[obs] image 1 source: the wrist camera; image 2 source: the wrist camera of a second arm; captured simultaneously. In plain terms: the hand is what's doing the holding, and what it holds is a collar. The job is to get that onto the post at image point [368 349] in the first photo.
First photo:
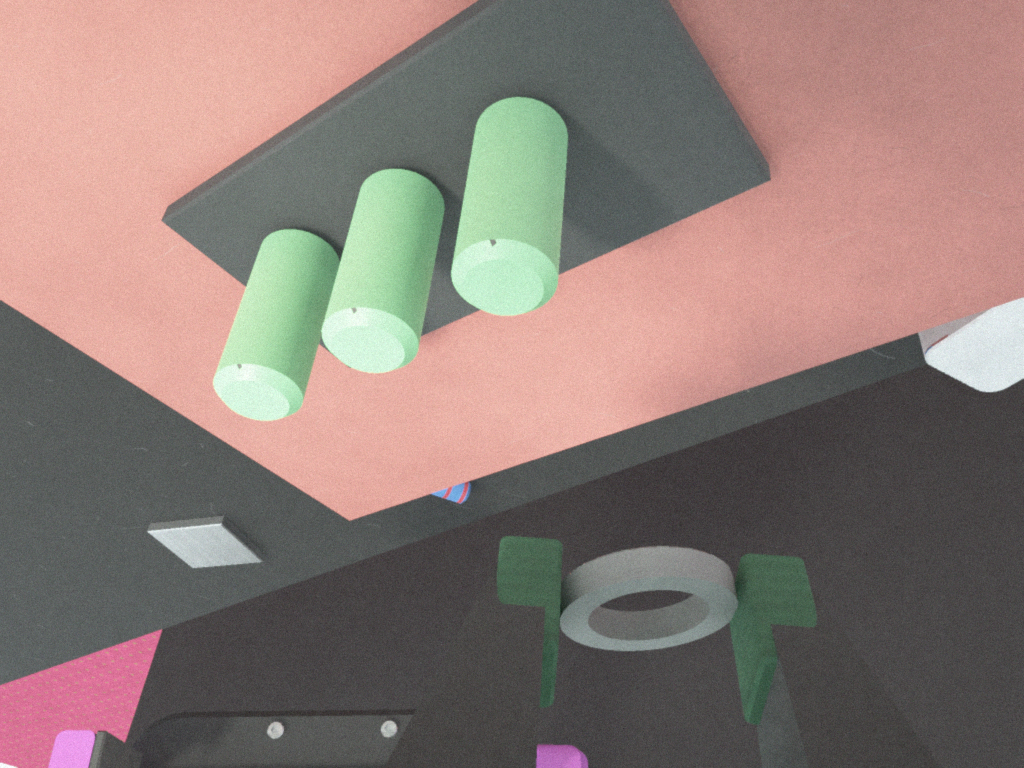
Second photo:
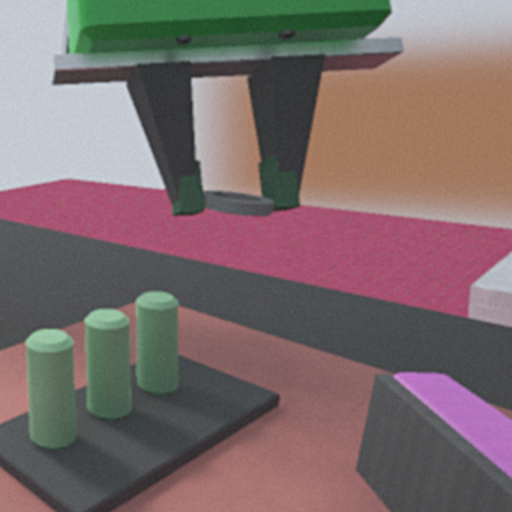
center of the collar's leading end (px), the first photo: (644, 586)
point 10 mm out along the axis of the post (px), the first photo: (356, 399)
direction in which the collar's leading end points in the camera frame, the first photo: [-0.05, -0.79, 0.61]
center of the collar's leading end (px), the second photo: (234, 209)
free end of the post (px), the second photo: (107, 315)
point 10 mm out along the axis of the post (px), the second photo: (106, 288)
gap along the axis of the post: 37.1 mm
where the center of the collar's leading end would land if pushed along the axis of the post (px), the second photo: (233, 311)
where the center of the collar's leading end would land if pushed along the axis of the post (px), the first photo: (642, 374)
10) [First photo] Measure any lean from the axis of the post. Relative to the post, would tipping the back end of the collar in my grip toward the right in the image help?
No
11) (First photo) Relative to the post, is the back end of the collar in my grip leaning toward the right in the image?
Yes
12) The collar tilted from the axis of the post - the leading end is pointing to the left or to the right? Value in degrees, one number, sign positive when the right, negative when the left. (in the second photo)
-7
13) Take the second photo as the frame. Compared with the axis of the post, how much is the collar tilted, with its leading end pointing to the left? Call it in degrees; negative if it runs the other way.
7
